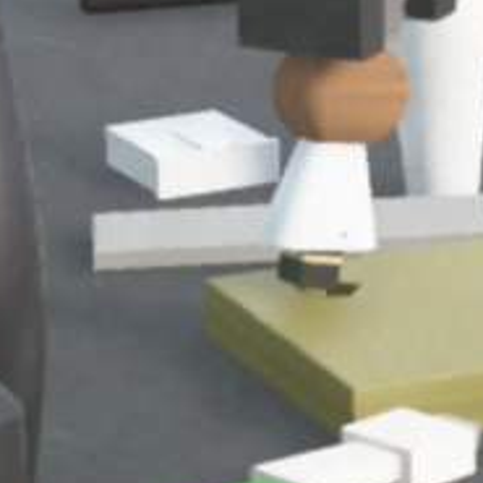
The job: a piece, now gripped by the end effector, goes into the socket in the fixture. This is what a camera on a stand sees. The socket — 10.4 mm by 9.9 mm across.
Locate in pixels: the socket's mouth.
(328, 288)
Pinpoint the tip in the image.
(309, 282)
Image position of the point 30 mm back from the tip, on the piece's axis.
(338, 99)
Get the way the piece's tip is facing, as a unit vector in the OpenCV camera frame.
[-0.10, 0.96, 0.27]
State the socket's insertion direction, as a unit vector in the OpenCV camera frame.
[0.09, 0.94, 0.32]
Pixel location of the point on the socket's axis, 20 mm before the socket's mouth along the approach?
(325, 168)
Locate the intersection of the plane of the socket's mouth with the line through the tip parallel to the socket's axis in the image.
(309, 291)
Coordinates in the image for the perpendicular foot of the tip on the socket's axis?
(328, 280)
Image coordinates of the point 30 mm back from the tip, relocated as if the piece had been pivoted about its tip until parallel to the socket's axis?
(304, 101)
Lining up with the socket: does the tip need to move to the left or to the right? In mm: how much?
right, 3.0 mm
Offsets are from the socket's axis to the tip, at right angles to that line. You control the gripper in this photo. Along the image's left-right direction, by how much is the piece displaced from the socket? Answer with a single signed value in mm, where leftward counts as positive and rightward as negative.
+3.0 mm
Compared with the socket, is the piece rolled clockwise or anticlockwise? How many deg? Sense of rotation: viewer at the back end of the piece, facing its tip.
anticlockwise, 15 deg
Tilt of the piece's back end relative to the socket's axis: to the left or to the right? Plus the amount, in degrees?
right, 10 deg
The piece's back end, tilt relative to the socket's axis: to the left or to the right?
right
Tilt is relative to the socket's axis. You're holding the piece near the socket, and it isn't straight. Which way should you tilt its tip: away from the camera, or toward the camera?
away
